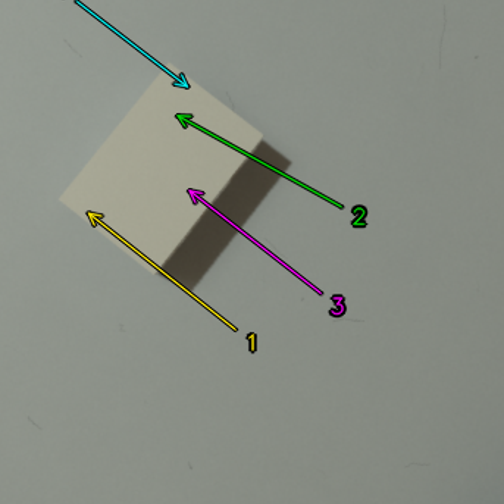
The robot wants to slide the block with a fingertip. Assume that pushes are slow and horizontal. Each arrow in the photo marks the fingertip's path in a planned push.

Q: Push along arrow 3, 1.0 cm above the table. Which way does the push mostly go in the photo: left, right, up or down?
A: left

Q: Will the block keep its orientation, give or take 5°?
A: Yes.
